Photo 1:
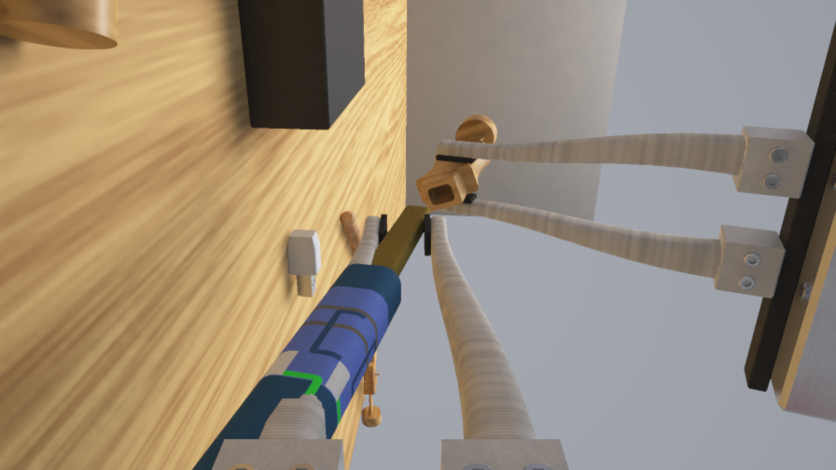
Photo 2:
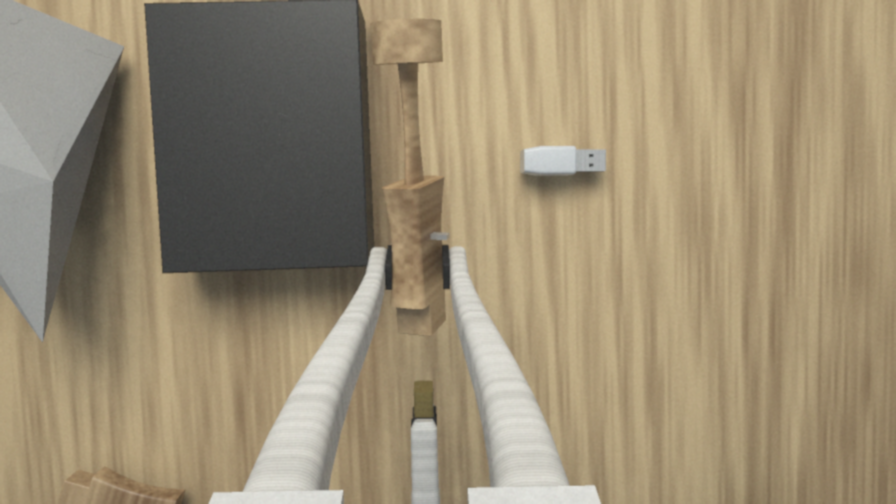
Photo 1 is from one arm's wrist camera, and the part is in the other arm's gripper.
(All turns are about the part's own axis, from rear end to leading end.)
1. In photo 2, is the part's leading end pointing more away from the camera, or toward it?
Away

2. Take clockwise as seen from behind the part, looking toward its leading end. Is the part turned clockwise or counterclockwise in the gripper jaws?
Clockwise

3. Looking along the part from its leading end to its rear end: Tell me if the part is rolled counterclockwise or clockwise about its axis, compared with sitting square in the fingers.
Counterclockwise

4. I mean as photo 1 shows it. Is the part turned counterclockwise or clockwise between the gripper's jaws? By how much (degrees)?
Counterclockwise, 21°

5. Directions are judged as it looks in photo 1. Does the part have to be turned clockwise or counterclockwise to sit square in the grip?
Clockwise
